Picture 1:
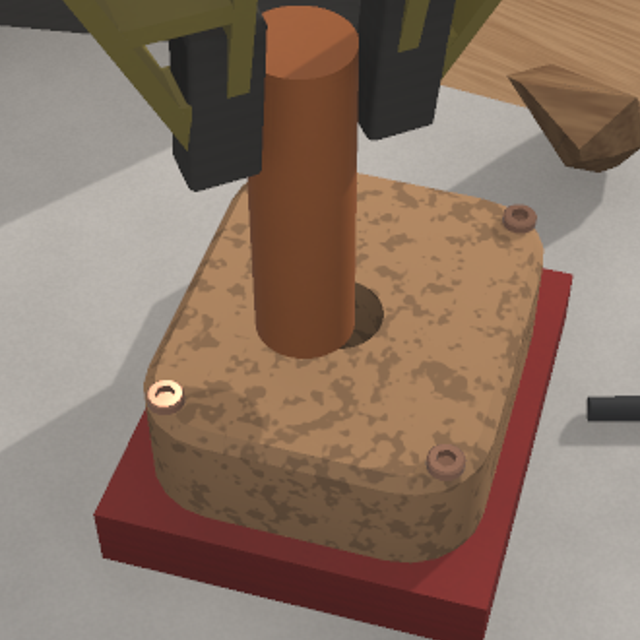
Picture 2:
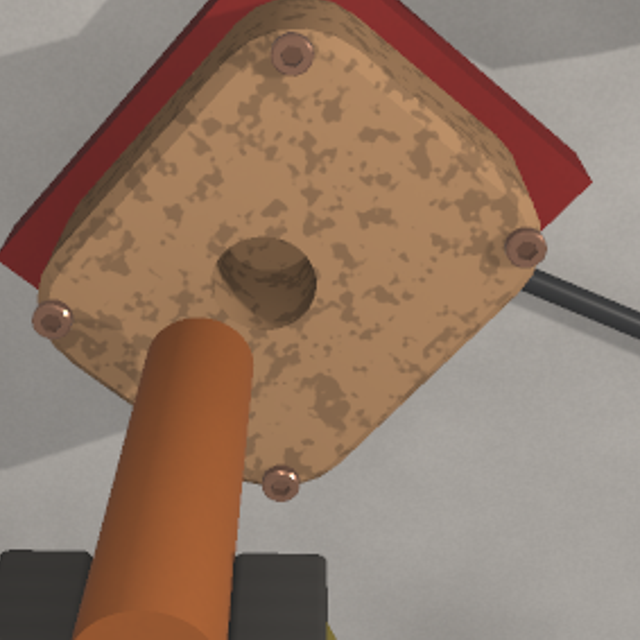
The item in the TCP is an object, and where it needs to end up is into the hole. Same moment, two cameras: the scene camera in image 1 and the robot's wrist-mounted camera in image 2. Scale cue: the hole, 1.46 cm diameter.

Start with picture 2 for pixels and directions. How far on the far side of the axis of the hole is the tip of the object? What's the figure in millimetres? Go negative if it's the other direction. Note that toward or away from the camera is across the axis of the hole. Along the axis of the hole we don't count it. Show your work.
Picture 2: tip at (199, 365), hole at (264, 284)
Picture 1: tip at (305, 321), hole at (336, 313)
Let g be the gap along the axis, d the offset away from picture 2's camera, and s the offset to the right in picture 2
s ≈ -7.1 mm
In picture 2 it looks 11.3 mm out along the axis: 0.48 g + 0.87 d + 0.04 s = 11.3
In picture 1 it looks -1.1 mm out along the axis: 0.67 g - 0.71 d + 0.21 s = -1.1
Solving: g = 9.3 mm, d = 8.2 mm
Answer: 8.2

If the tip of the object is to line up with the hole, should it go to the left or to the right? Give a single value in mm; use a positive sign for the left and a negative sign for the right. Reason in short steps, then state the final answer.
Tip at (199, 365), hole at (264, 284)
Gap along the axis ≈ 9.2 mm
Pushed straight in, it lands at (206, 328)
Its miss has a component of 51.0 px to the left
Scale that way ≈ 7.19 px/mm
Offset = 51.0 / 7.19 = 7.1 mm
Answer: -7.1

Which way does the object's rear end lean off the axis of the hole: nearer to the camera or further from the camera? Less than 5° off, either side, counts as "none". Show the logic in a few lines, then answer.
Tip at (199, 365)
30 mm back along its center line: (172, 520)
If it were straight, that would be at (172, 520)
The difference has a component of 0.0 px further from the camera
At about 7.61 px/mm, that's 0.0 / 7.61 = 0.0 mm
Its rear end leans asin(0.0 / 30) = 0° that way
Answer: none

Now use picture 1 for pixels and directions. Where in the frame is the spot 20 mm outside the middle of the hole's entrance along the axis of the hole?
(336, 220)

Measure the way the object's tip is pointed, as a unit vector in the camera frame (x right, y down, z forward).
[-0.05, 0.67, 0.74]

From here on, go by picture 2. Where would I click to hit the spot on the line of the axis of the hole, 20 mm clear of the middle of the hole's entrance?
(256, 364)

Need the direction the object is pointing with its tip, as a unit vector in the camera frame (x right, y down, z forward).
[0.01, -0.33, 0.94]

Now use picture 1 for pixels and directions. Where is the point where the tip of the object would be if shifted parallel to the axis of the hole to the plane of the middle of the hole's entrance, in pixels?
(306, 362)

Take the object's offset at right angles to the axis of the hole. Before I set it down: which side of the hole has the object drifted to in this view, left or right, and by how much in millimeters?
Left, 4.7 millimeters

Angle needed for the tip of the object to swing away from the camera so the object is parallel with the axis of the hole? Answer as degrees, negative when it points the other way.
0
